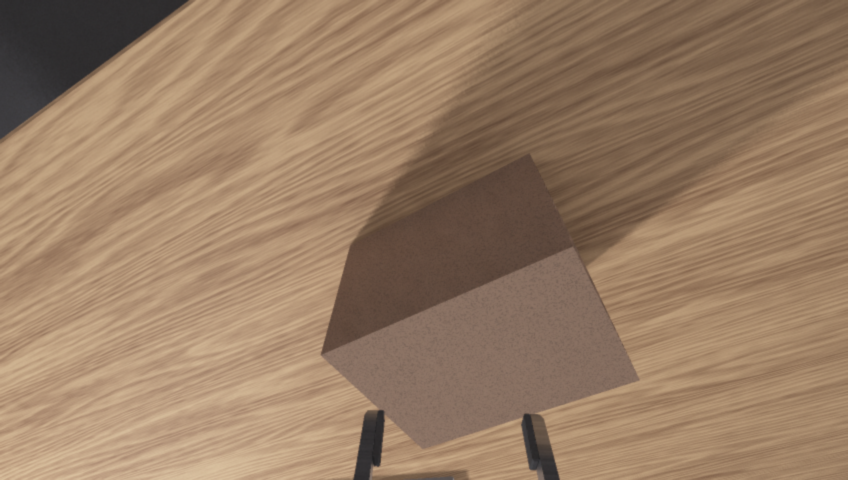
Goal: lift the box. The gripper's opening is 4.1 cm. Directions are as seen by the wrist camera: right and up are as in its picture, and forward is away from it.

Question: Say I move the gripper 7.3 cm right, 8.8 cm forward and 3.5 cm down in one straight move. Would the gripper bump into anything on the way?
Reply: No.

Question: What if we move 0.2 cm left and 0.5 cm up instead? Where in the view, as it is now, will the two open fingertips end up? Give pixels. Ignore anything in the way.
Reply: (376, 399) and (514, 402)
